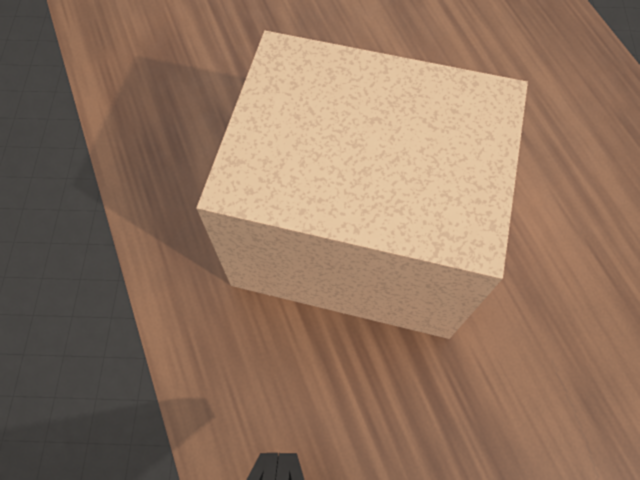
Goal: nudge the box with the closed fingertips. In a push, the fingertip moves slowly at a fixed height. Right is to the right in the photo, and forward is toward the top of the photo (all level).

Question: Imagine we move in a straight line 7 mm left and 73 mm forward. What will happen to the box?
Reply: It slides, and turns clockwise by about 25° (seen from above).

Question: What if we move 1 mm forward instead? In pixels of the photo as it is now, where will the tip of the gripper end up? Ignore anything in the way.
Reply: (278, 456)

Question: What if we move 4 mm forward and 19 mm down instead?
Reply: (283, 448)
